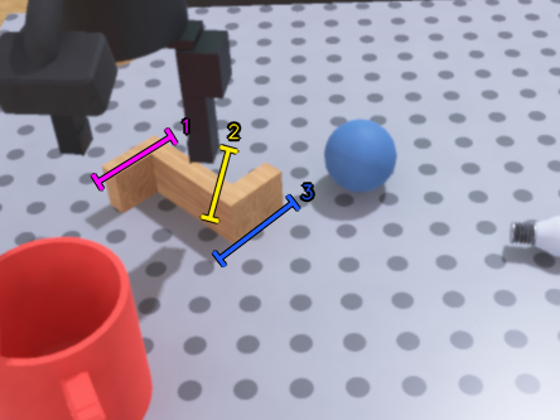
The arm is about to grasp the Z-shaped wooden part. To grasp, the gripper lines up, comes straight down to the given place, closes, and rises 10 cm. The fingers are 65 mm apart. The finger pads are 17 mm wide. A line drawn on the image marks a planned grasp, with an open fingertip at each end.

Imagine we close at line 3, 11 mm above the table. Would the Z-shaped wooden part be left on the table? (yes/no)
yes
